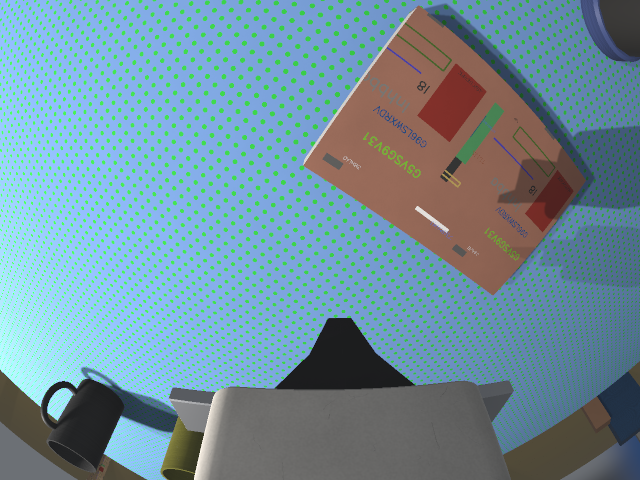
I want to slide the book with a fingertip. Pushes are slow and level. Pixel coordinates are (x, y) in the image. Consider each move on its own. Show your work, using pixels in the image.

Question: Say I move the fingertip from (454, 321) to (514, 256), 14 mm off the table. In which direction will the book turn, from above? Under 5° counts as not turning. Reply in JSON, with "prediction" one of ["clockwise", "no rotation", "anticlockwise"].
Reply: Center of mass: (465, 166)
Looking along the push, its line passes 95 mm right of the center of mass.
Pushing on the right turns it counterclockwise.
Answer: {"prediction": "anticlockwise"}

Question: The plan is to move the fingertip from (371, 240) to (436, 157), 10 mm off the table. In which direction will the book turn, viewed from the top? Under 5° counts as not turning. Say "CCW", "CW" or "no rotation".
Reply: Center of mass: (465, 166)
Looking along the push, its line passes 23 mm left of the center of mass.
Pushing on the left turns it clockwise.
Answer: CW
